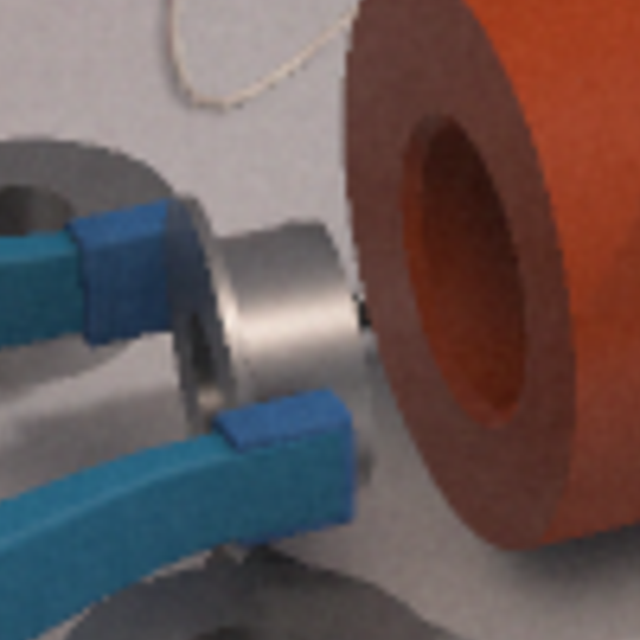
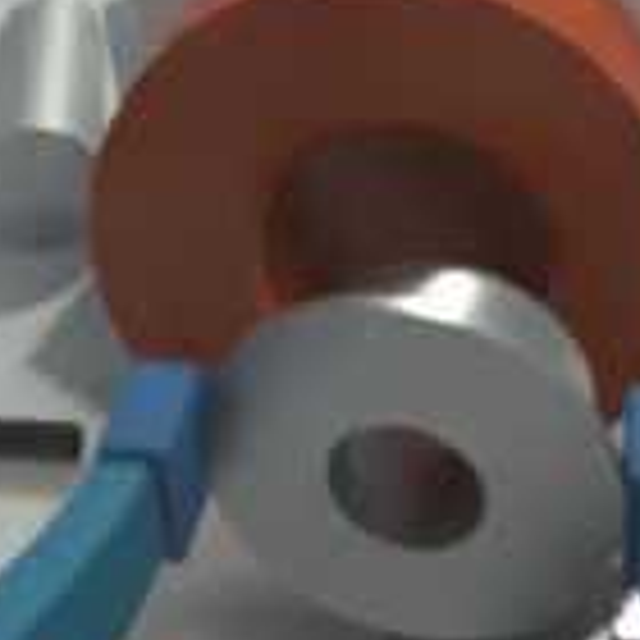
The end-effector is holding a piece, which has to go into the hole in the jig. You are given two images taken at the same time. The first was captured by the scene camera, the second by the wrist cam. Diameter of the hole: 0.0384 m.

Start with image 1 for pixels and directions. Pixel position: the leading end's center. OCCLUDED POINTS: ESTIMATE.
(339, 355)
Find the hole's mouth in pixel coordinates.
(462, 271)
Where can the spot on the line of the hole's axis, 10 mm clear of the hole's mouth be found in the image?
(392, 286)
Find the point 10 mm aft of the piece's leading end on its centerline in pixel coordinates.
(265, 369)
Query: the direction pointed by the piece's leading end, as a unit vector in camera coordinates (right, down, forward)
[0.98, -0.19, 0.08]
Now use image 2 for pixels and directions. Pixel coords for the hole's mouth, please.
(403, 269)
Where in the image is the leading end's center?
(444, 389)
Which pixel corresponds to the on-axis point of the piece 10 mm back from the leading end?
(423, 443)
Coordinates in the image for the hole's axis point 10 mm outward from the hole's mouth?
(392, 311)
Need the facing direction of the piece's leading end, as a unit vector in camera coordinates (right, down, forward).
[0.13, -0.62, 0.77]
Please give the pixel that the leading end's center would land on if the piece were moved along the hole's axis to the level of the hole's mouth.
(461, 296)
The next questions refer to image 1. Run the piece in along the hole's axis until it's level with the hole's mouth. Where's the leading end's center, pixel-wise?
(485, 321)
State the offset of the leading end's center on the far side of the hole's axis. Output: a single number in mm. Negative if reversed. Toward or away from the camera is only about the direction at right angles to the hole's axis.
-4.5
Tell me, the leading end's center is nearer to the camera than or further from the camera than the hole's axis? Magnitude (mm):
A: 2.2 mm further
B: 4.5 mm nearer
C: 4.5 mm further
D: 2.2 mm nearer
B
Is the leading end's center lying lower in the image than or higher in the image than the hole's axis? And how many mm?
7.2 mm lower
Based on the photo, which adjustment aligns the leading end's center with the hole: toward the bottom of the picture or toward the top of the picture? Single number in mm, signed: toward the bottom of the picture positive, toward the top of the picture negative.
-7.2
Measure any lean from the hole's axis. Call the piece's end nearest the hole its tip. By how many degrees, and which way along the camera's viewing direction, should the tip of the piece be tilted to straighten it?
8° away from the camera
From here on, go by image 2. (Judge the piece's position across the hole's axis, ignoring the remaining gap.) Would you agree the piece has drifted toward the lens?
No
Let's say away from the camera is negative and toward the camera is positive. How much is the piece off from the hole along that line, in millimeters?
-2.2 mm
